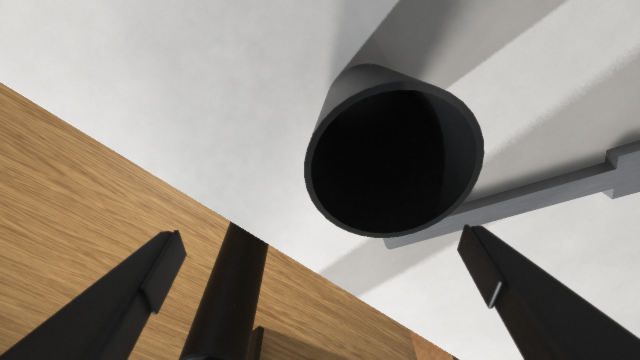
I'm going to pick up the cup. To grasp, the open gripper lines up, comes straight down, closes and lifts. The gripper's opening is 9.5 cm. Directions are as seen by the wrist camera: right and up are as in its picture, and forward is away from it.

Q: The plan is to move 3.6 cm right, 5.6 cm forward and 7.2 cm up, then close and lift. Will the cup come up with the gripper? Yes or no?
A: No

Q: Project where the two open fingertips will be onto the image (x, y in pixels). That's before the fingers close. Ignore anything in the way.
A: (299, 84) and (480, 81)

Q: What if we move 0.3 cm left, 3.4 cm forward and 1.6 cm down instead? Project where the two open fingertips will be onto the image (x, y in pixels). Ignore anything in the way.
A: (211, 261) and (419, 257)

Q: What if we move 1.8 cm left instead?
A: (131, 240) and (407, 235)

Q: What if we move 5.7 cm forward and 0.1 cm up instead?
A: (231, 219) and (410, 215)

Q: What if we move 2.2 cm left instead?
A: (118, 242) and (394, 237)
